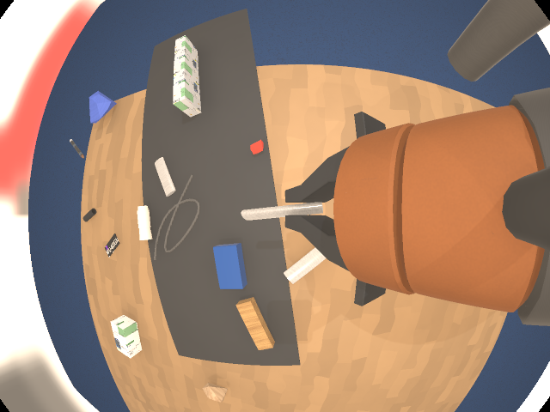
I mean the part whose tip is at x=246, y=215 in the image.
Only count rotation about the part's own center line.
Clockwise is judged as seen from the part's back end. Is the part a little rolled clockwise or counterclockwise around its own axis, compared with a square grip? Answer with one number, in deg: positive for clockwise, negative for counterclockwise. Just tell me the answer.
+12
